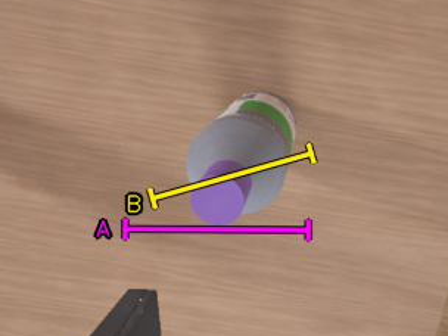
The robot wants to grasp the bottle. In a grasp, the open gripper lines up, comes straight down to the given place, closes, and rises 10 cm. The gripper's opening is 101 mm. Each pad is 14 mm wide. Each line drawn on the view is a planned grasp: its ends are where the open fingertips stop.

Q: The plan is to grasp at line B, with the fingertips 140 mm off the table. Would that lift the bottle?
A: Yes
